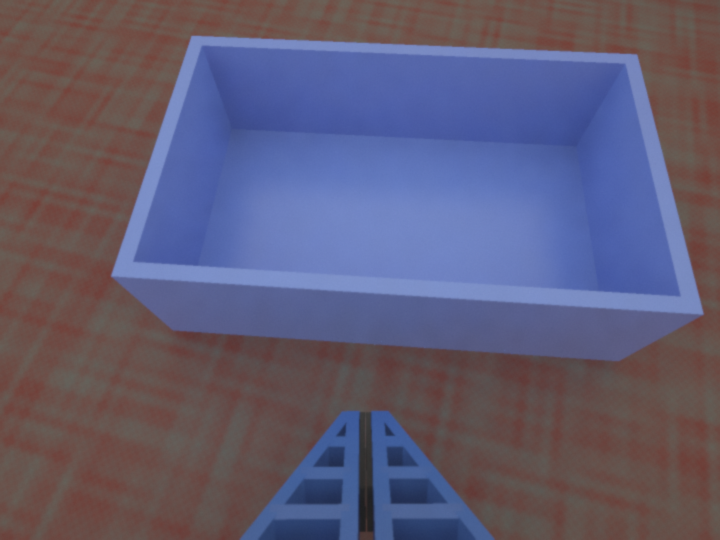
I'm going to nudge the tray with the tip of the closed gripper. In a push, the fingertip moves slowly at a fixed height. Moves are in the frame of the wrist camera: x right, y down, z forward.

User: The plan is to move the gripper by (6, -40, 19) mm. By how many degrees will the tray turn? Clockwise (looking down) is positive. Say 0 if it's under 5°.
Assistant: 0

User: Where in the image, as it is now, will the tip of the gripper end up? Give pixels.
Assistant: (386, 273)

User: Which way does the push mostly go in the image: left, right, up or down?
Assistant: up

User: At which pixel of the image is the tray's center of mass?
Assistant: (399, 205)

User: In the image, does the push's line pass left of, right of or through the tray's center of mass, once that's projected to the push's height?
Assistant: Through it
